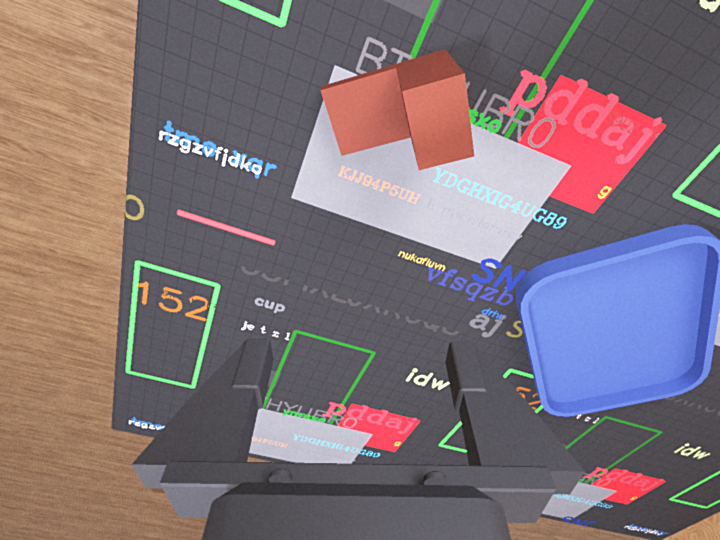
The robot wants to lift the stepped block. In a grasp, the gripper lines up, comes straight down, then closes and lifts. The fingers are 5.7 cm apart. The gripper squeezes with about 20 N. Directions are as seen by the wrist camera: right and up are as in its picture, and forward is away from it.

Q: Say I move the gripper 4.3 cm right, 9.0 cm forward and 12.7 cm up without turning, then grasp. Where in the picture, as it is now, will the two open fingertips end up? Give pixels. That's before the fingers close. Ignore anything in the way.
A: [387, 83] and [492, 85]

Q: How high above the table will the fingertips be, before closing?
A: 4.7 cm

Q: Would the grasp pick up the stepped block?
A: Yes
